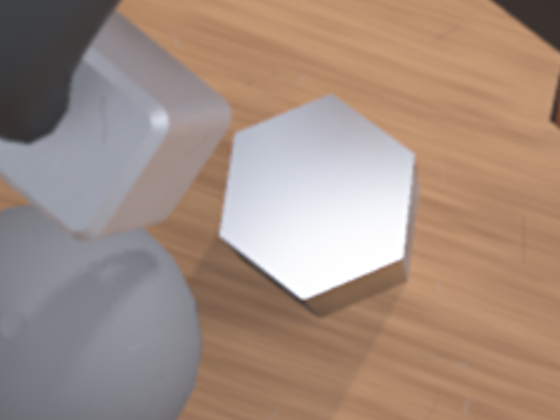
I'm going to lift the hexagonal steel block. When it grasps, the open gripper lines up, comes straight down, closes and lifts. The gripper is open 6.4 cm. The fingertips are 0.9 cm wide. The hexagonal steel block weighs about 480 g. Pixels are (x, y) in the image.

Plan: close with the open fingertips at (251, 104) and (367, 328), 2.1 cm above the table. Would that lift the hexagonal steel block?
Yes.
